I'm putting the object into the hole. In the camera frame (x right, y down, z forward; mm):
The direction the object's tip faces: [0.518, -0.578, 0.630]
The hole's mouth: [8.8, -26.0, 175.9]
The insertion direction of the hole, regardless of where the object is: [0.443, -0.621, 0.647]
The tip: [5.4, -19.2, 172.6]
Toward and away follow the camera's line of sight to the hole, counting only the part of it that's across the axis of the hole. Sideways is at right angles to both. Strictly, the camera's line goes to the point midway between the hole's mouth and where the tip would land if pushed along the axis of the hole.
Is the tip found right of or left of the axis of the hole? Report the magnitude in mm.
right, 1.4 mm

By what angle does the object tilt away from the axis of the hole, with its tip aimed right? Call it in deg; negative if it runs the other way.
5

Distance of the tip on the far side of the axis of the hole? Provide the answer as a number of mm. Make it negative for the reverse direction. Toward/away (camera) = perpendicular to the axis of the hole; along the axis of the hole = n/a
2.2
